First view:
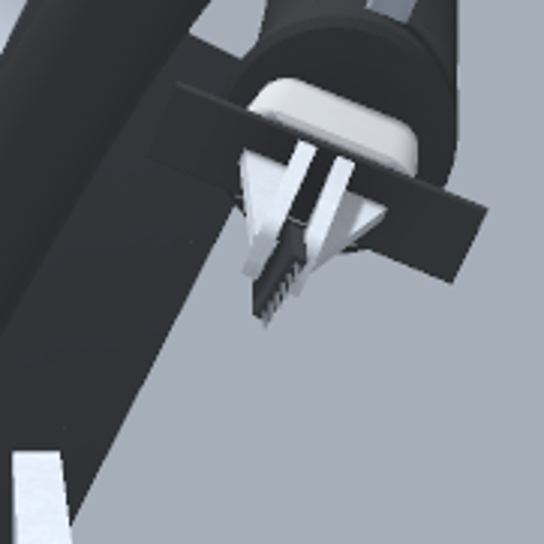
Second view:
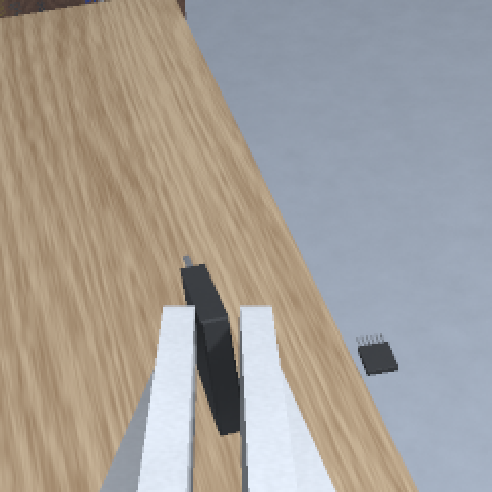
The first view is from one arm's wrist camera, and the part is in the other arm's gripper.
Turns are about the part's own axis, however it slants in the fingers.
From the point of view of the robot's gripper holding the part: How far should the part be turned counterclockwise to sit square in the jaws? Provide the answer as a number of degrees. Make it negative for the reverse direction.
-9

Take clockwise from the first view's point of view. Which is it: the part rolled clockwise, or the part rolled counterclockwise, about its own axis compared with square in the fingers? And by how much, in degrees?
Clockwise, 9°

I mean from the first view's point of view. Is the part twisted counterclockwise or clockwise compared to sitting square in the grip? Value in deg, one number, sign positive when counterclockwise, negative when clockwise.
-9

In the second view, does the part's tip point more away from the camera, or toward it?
Away

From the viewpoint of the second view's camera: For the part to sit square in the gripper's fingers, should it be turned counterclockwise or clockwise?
Clockwise
